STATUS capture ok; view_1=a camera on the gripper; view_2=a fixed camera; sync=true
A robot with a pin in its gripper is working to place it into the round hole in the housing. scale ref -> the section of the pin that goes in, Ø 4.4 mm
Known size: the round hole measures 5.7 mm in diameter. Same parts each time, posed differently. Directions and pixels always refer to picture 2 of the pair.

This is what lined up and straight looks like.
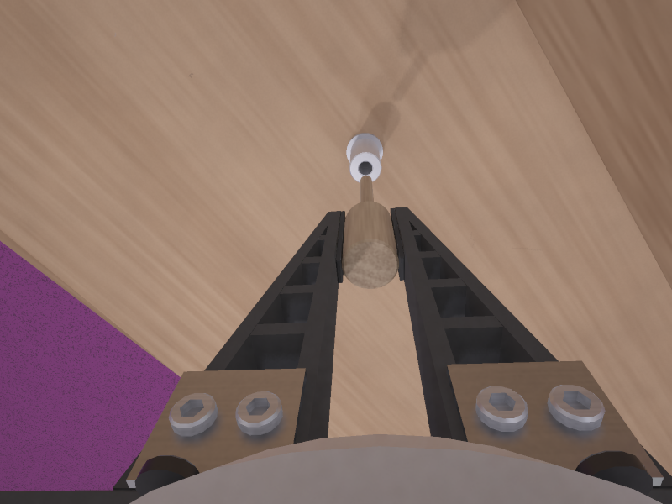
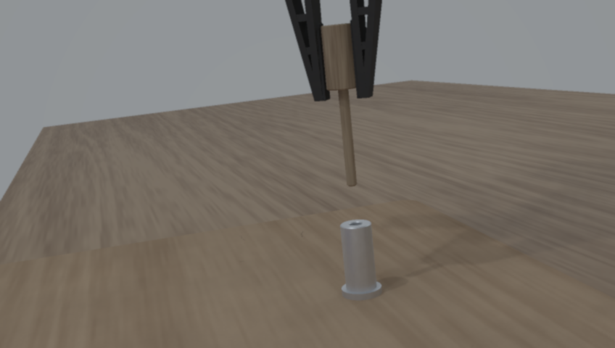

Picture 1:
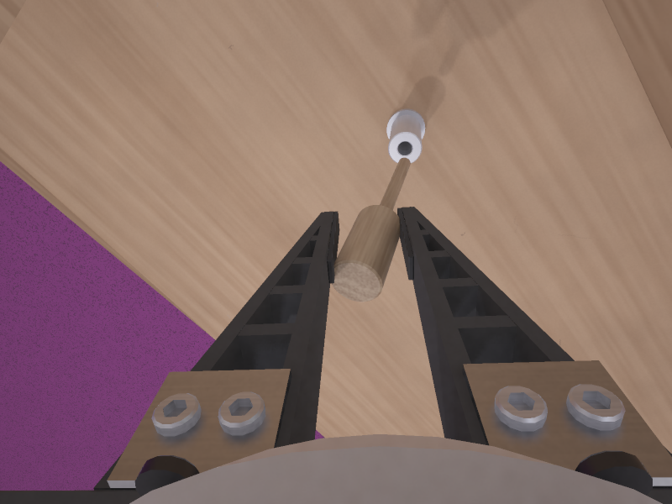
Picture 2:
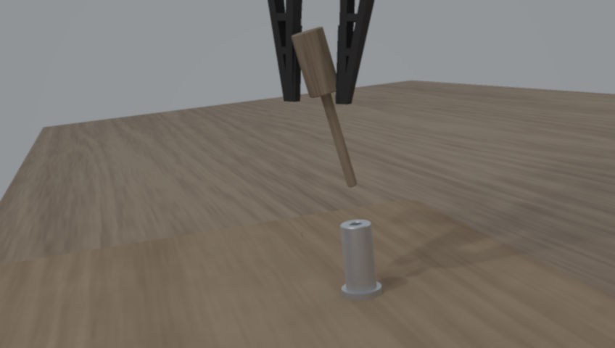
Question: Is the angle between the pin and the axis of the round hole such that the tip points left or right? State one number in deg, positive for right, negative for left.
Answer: 11
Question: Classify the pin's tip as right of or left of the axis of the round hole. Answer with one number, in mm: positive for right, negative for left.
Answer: 0.3
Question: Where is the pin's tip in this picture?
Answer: (352, 186)
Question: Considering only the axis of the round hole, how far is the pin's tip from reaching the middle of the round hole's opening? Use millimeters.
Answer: 16.6 mm

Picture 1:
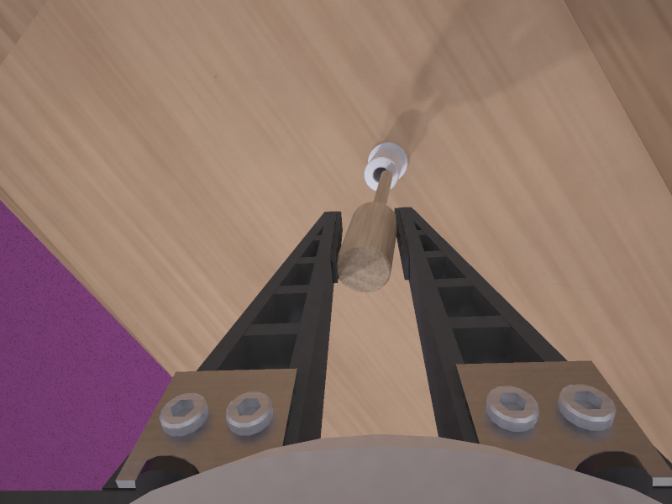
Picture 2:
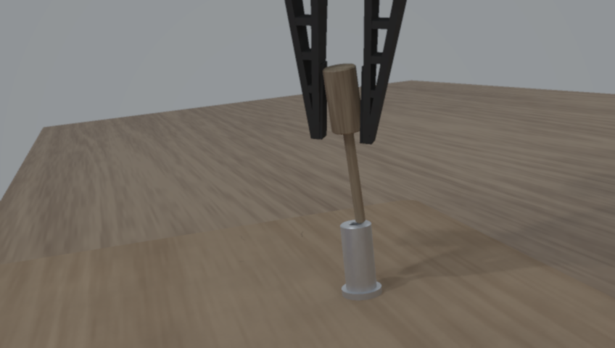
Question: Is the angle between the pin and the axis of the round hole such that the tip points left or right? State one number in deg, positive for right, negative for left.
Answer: 2
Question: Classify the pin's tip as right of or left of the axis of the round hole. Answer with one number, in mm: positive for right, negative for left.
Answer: 2.2
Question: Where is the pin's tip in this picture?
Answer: (360, 222)
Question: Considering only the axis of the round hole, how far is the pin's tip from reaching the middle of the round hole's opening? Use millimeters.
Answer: 0.6 mm

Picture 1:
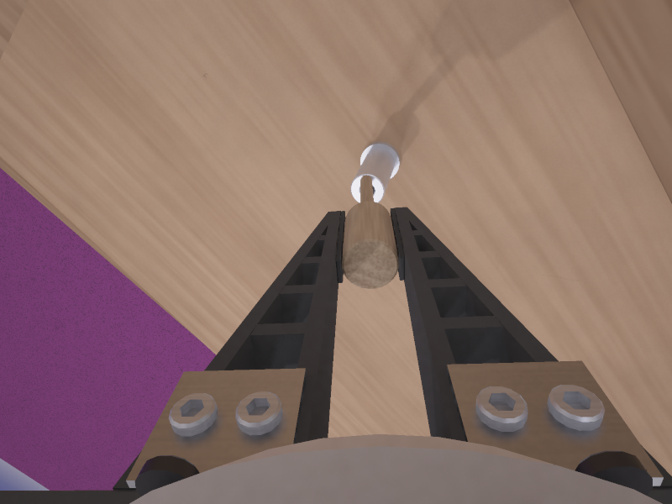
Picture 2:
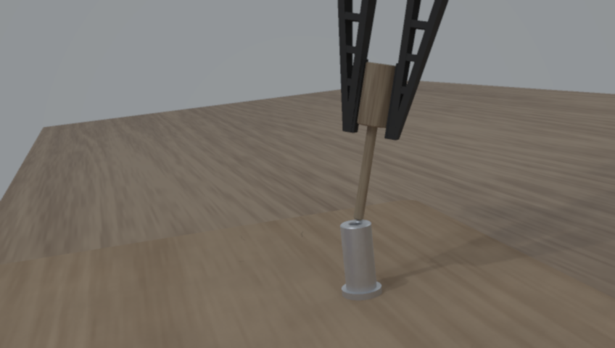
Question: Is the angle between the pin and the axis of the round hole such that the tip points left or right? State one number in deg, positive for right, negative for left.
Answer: -14
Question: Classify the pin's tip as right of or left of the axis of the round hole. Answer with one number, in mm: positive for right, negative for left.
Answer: 1.3
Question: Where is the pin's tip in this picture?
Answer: (358, 219)
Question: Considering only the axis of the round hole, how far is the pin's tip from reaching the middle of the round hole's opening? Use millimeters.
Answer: 0.5 mm

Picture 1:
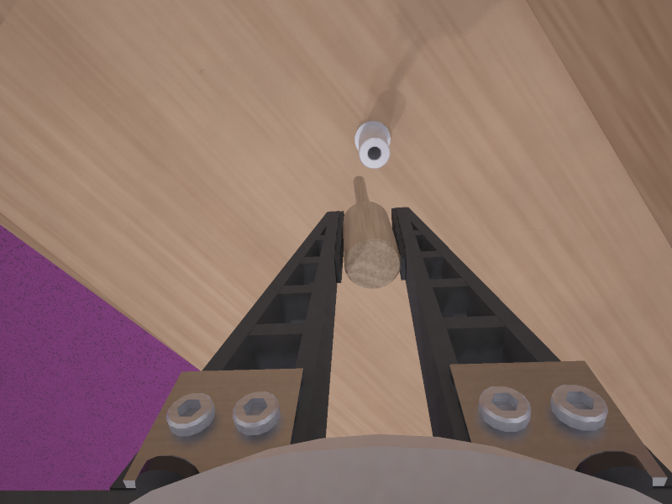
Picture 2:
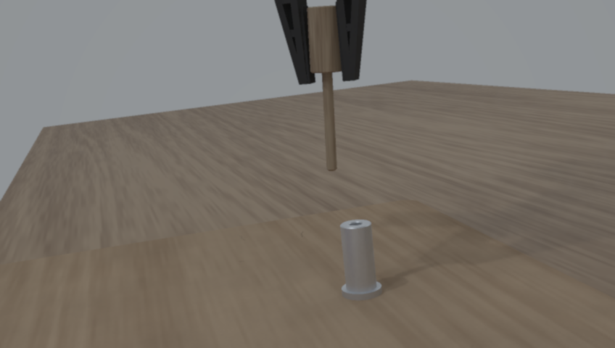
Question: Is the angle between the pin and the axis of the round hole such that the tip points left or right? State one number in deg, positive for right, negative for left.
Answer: -3
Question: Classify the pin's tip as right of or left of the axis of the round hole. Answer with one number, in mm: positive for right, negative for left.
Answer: -7.9
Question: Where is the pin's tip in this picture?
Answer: (331, 170)
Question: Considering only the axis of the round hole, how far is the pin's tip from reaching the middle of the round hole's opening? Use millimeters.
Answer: 24.5 mm
